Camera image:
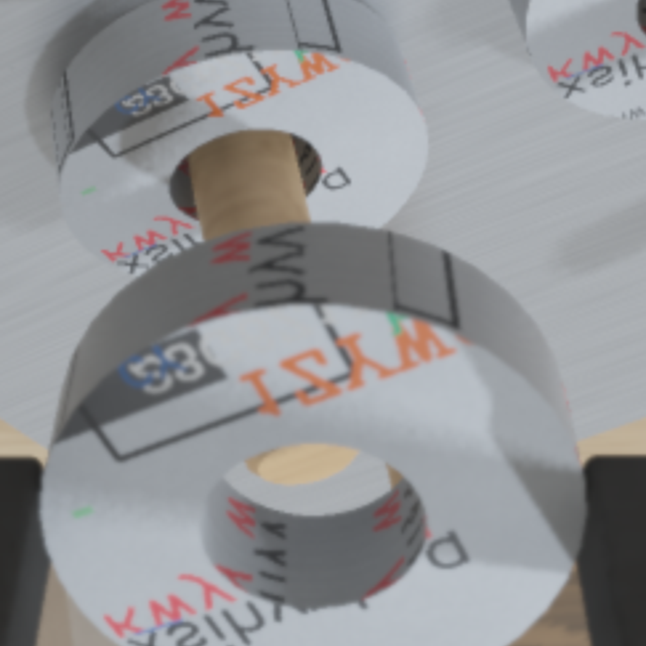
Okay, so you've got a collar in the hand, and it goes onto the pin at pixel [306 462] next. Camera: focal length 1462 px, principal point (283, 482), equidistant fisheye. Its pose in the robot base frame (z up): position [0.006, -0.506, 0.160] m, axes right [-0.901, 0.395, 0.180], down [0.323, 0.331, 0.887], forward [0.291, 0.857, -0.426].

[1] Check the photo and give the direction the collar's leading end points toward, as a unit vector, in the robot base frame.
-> [-0.01, 0.42, -0.91]
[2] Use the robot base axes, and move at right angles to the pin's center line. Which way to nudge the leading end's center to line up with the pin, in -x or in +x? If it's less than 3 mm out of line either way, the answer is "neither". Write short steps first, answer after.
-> Move right ≈ -1.3 mm, along [-0.95, 0.30, 0.00]
Move away from the camera ≈ 30.1 mm, along [0.30, 0.95, 0.00]
x: -1.3 × -0.95 + 30.1 × 0.3 = 10.3 mm
=> +x
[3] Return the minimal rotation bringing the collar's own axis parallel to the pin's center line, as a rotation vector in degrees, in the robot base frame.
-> [-25, -1, 0]
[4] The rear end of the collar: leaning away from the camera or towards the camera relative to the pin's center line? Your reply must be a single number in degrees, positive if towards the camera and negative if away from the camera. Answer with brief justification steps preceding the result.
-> If it were straight, the collar would be seen about 63° from end-on
It's seen about 40° from end-on
Its rear end leans 63 - 40 = 23° towards the camera, so its leading end points away from the camera
=> +23
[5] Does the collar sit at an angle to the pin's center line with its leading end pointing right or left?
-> Right
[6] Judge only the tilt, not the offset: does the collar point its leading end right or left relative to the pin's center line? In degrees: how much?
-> Right, 8 deg
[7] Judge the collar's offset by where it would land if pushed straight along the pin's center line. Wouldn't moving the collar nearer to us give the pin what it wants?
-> No
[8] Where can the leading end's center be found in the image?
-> (313, 438)
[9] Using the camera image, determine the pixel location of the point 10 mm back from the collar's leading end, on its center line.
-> (313, 503)
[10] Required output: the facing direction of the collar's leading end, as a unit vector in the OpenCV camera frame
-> [0.01, -0.67, 0.74]
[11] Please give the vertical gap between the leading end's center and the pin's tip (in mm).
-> 12.0 mm
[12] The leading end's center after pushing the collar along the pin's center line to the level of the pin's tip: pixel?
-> (291, 339)
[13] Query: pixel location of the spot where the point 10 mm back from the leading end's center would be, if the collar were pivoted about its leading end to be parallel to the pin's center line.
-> (332, 525)
